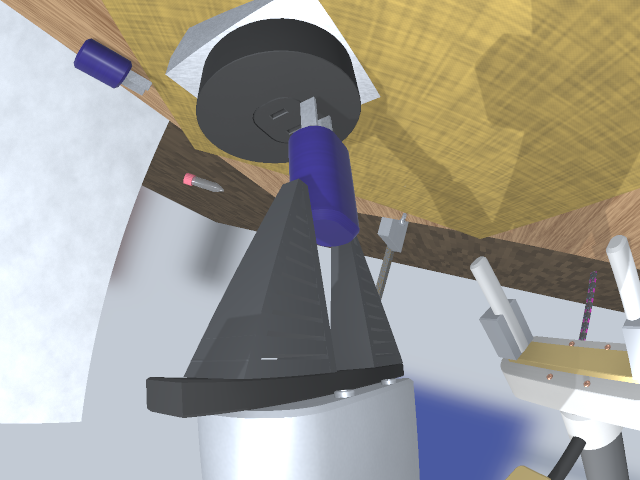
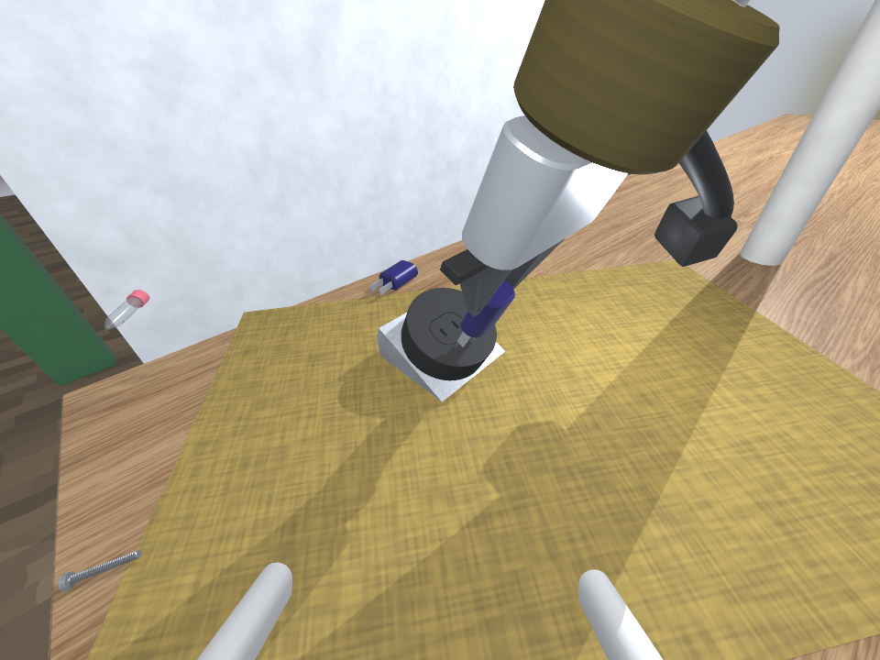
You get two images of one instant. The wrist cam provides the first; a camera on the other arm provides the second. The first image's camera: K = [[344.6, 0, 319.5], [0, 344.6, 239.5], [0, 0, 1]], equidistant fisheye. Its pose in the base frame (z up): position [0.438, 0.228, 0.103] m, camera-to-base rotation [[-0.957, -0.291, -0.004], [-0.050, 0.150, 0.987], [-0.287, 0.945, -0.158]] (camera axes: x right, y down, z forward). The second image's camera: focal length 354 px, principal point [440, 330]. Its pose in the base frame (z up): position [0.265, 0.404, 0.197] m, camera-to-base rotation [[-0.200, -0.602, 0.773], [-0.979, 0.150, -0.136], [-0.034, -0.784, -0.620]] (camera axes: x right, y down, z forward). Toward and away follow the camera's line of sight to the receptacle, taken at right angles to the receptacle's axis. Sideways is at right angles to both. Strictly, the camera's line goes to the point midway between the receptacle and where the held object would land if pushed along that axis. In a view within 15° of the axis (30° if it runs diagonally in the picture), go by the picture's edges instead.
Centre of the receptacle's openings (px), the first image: [286, 121]
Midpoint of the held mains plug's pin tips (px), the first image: [315, 109]
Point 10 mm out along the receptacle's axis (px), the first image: [287, 139]
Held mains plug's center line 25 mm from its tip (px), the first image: [320, 157]
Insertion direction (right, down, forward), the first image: [-0.09, -0.92, 0.37]
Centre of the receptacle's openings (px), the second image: [449, 328]
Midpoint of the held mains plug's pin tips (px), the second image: [466, 340]
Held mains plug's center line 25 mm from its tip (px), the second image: [479, 320]
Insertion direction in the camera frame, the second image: [-0.27, 0.53, 0.80]
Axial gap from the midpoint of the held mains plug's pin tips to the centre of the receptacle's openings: 3 mm
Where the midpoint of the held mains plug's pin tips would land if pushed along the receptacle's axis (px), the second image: [465, 341]
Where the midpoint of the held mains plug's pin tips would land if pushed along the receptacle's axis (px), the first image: [315, 105]
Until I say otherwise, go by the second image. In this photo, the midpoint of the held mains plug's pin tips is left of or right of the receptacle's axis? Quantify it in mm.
15 mm right
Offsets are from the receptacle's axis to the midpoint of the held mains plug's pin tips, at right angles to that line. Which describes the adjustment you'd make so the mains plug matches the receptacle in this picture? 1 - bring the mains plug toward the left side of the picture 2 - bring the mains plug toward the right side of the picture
1
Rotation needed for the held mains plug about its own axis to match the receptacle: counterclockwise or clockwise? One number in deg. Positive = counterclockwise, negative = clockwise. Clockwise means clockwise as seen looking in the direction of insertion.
0
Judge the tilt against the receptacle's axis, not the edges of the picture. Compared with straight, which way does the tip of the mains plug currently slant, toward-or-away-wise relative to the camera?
Toward the camera
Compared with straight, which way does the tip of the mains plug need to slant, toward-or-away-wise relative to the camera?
Away from the camera
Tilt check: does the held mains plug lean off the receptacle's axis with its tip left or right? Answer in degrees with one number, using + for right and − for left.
-1
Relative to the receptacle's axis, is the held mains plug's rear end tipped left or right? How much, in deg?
1 degree right
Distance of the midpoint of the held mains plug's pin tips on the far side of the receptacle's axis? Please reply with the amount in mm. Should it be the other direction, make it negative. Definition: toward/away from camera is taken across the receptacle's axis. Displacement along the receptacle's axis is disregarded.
-4
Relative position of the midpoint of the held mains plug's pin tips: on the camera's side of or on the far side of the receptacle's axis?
Camera's side
